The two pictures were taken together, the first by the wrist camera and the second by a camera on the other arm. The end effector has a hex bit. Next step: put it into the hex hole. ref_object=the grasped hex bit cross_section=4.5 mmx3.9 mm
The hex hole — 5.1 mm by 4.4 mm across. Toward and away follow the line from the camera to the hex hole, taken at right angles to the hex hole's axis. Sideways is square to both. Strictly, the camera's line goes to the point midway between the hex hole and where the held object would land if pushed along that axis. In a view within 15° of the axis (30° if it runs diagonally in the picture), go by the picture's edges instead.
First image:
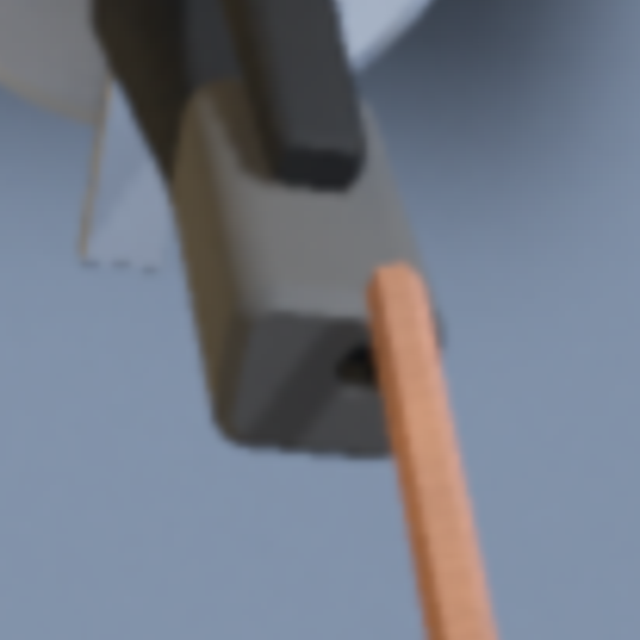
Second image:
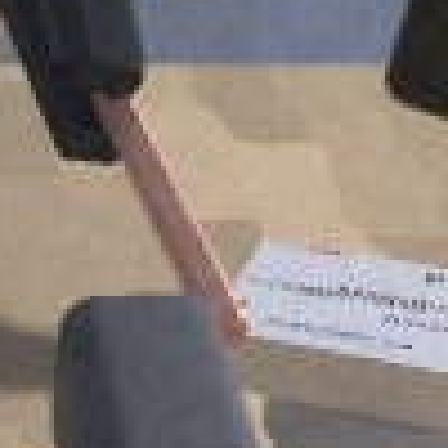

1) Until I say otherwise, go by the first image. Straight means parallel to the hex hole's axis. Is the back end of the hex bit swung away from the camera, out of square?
Yes

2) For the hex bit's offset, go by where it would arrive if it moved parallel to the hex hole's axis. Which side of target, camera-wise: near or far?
Near.

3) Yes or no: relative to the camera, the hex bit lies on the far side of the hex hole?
No

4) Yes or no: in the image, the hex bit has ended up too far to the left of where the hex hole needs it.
No

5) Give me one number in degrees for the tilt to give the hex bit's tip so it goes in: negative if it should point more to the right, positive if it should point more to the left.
+3.4°

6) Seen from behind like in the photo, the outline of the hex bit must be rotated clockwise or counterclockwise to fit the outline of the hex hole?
clockwise
